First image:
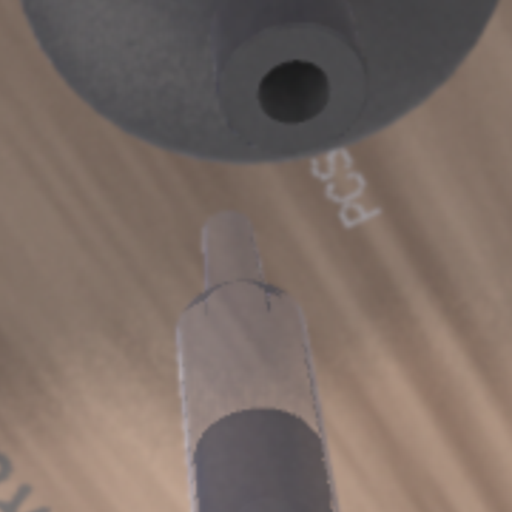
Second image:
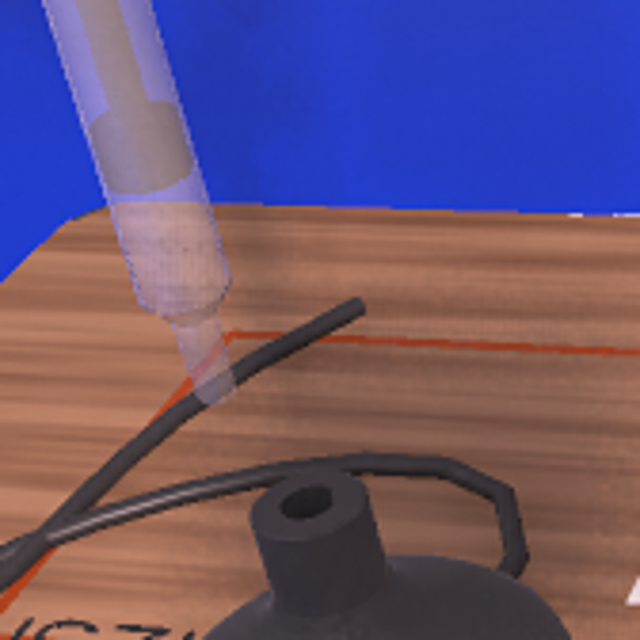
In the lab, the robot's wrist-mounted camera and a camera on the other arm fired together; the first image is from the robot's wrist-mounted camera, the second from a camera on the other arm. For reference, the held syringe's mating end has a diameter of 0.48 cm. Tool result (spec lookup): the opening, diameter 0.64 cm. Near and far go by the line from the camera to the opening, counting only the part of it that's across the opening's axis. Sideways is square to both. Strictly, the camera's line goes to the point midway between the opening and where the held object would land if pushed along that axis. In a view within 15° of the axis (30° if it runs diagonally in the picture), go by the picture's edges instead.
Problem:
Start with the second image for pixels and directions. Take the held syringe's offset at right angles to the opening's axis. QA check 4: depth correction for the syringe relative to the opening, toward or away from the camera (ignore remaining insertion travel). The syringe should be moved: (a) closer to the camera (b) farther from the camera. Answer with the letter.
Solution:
b
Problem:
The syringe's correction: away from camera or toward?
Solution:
Away from the camera.
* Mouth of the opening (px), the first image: x=294, y=92
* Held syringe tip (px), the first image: x=227, y=230
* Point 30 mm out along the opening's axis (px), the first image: x=337, y=297
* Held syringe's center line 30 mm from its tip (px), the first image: x=262, y=491
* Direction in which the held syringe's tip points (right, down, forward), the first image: [0.00, -0.61, 0.79]
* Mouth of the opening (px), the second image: x=307, y=502
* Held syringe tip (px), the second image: x=217, y=395
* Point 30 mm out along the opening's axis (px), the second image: x=241, y=273
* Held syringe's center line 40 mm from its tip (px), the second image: x=112, y=51
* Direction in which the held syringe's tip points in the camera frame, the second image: [0.11, 0.83, 0.55]
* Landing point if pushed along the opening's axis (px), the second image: x=261, y=538
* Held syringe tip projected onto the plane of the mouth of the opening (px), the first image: x=211, y=108
